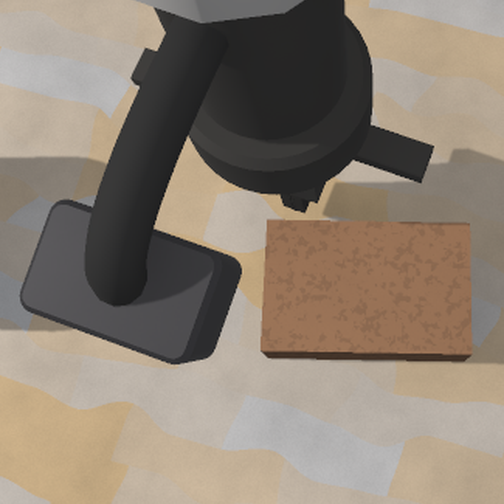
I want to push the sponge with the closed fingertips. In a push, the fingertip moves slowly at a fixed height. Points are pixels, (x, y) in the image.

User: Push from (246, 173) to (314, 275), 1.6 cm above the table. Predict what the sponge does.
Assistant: It slides, and turns counterclockwise by about 25° (seen from above).
